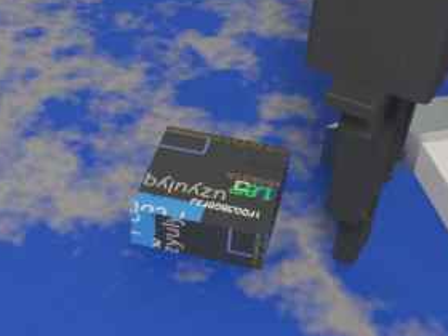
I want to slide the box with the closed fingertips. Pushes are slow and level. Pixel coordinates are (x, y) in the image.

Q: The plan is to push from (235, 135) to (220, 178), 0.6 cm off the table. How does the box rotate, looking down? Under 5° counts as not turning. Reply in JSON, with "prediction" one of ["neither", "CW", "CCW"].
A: {"prediction": "neither"}
